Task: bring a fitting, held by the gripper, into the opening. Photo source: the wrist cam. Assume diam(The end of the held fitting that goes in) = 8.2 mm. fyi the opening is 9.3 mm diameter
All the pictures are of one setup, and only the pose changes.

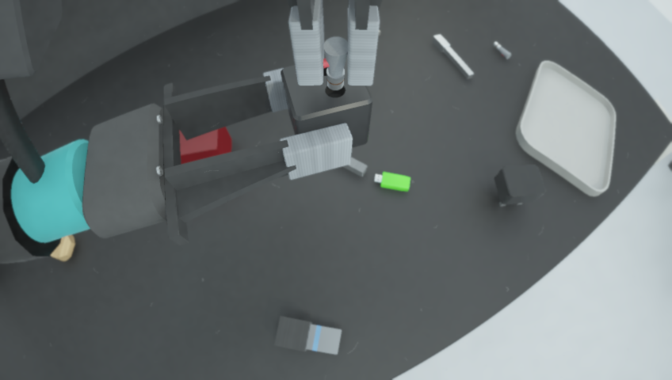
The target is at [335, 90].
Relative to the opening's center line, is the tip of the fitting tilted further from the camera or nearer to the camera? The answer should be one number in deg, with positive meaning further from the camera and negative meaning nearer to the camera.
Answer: 12

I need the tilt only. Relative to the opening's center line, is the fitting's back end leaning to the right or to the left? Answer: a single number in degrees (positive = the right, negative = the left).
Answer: 2

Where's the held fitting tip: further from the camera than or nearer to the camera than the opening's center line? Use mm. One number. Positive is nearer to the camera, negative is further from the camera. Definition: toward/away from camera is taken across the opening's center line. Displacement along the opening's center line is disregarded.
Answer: -3.5

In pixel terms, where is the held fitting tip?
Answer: [335, 83]

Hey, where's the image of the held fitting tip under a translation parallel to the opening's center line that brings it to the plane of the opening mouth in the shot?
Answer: [335, 84]

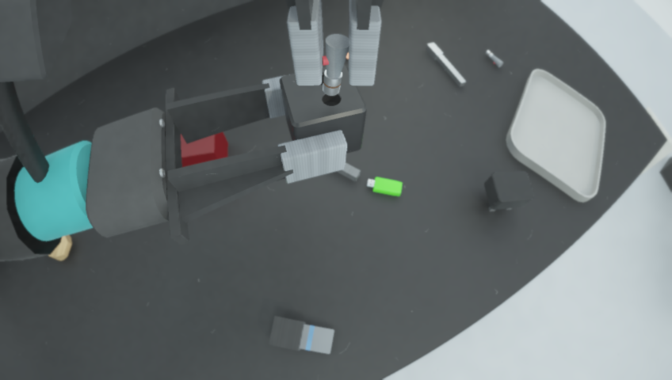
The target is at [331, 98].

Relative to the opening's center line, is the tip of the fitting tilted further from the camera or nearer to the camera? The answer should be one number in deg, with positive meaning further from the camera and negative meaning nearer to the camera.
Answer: -1

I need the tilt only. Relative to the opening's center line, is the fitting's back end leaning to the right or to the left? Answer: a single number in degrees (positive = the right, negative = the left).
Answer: 6

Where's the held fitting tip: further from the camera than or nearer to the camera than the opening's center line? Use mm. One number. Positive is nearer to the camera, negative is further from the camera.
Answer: 2.9

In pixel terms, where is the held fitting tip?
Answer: [331, 89]

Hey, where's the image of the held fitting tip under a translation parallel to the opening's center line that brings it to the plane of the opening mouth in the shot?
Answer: [331, 102]

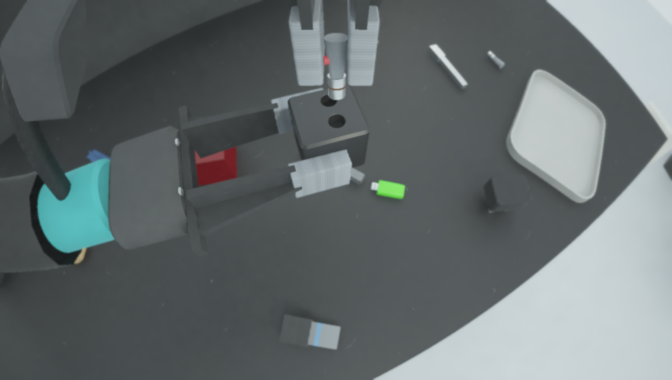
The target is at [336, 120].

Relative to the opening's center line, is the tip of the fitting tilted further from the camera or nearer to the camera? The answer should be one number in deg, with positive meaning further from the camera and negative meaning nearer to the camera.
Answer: -17

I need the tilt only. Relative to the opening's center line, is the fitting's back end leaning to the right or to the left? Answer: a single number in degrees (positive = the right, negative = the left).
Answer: 0

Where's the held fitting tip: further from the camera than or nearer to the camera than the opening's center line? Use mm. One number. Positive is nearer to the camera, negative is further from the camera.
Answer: 4.2

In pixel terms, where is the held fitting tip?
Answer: [336, 95]

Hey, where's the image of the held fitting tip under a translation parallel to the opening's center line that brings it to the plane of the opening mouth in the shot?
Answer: [337, 127]

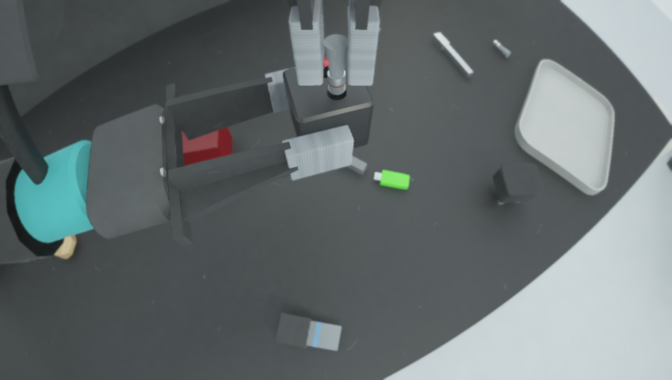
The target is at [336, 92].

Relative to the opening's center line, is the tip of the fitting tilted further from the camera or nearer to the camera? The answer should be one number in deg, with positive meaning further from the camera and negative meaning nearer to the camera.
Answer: 0

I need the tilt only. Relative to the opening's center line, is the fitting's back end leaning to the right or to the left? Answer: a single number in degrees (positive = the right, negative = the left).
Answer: 0

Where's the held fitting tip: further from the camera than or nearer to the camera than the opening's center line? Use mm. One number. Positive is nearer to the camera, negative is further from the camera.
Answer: 0.0

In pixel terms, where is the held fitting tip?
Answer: [336, 88]

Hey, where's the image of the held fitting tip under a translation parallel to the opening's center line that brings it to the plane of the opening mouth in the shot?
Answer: [336, 92]

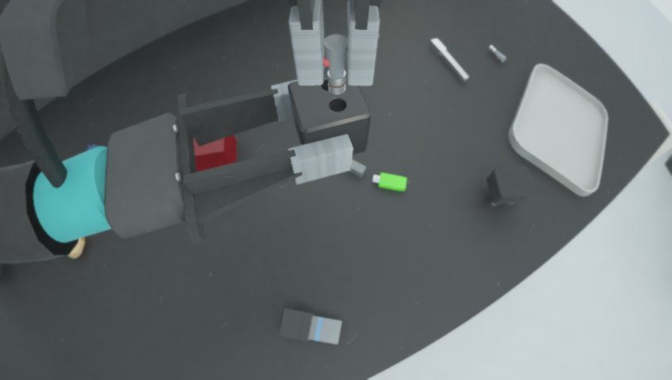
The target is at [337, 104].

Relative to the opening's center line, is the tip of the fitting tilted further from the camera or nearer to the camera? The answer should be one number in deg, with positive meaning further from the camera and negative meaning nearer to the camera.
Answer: 0

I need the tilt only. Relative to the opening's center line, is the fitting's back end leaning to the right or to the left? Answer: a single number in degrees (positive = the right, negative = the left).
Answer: 0

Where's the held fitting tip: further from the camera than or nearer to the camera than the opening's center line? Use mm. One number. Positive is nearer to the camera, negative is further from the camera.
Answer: 4.8

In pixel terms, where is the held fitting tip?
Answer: [336, 88]

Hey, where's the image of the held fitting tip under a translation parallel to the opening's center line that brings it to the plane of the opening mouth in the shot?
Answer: [337, 111]

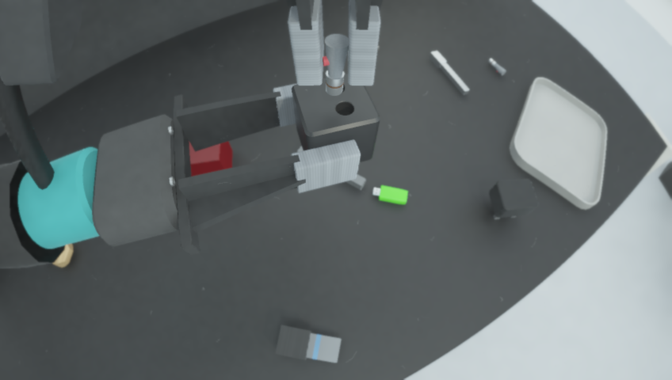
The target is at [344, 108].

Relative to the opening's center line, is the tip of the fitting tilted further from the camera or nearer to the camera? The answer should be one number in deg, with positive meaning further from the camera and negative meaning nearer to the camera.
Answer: 0

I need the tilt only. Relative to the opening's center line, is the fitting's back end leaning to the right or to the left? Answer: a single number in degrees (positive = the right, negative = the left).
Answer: 2

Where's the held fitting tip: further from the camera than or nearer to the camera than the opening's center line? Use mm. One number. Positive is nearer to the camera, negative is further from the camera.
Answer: -1.0

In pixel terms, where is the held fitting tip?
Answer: [334, 90]

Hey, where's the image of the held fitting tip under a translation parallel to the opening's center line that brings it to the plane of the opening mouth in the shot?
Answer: [333, 106]

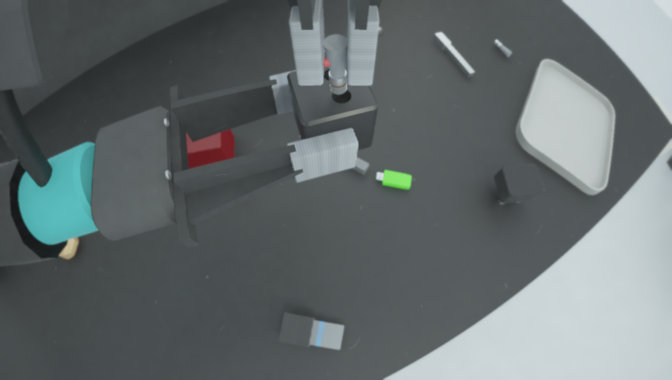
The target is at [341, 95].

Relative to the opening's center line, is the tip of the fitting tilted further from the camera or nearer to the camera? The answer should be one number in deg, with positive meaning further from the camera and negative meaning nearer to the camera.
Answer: 0

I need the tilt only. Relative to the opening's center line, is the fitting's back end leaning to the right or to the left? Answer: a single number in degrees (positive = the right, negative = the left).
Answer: -2

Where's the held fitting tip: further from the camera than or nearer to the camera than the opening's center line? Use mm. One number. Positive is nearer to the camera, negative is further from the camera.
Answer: -0.9

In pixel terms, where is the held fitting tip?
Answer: [338, 88]

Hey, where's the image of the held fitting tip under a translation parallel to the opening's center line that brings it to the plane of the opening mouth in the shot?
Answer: [338, 94]

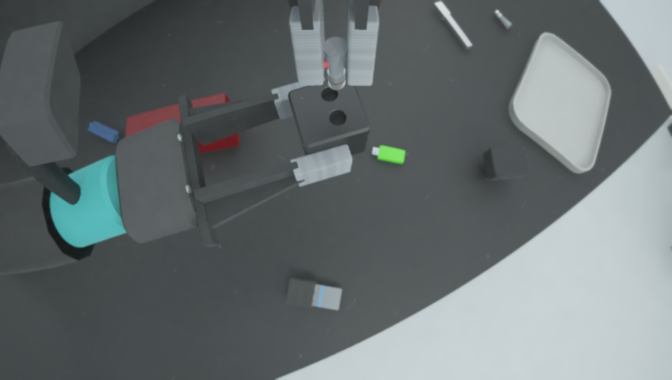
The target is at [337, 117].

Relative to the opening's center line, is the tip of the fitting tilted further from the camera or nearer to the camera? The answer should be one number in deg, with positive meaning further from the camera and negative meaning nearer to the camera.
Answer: 0

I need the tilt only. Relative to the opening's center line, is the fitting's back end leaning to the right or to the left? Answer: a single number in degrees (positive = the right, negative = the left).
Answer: 0

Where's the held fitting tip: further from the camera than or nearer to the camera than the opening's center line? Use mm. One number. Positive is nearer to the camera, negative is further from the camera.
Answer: -7.1

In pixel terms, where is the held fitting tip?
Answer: [336, 83]

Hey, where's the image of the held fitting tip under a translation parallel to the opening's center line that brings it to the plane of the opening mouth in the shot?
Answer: [337, 105]
